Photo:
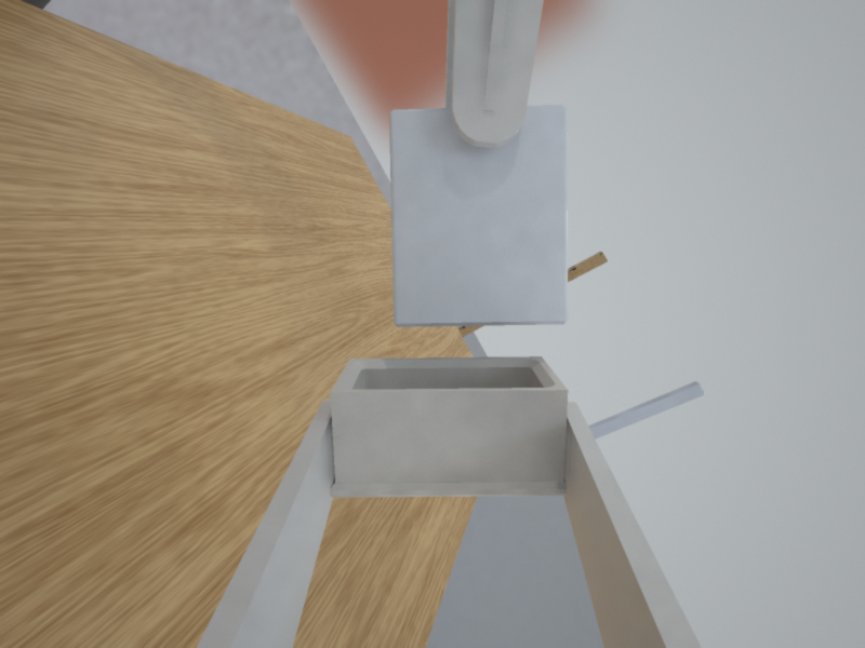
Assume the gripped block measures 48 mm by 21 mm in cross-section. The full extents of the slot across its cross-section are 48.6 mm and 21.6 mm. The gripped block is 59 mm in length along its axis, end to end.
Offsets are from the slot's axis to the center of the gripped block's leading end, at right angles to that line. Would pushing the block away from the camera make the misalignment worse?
Yes
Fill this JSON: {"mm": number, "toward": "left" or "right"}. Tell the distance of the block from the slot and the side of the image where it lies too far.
{"mm": 9, "toward": "right"}
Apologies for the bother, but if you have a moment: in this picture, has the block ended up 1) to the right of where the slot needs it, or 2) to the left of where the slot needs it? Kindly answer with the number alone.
1
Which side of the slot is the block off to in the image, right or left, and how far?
Right, 9 mm
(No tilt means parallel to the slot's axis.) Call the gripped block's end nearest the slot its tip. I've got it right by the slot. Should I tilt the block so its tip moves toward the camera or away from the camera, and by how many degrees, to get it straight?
Tip away from the camera, 9.7°
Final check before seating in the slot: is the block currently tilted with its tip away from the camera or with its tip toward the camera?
It is tilted with its tip 9.7° toward the camera.
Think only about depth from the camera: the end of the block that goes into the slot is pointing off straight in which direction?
Toward the camera
